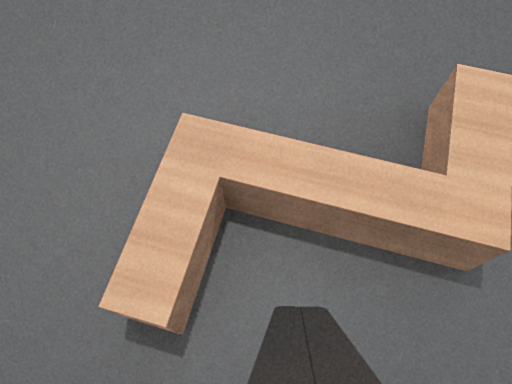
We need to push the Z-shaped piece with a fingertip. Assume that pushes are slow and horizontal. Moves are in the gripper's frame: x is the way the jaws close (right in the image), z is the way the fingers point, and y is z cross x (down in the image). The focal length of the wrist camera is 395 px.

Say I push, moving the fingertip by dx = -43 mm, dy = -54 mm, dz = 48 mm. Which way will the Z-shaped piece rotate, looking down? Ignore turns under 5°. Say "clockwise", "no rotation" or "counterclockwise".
clockwise

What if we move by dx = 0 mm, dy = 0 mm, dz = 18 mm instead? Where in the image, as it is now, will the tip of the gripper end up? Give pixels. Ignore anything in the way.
(293, 279)

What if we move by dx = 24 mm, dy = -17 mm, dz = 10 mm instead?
(391, 235)

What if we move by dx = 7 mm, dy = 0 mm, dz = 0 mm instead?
(328, 315)

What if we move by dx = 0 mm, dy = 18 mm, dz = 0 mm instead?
(296, 373)

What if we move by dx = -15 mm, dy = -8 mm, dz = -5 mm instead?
(237, 297)
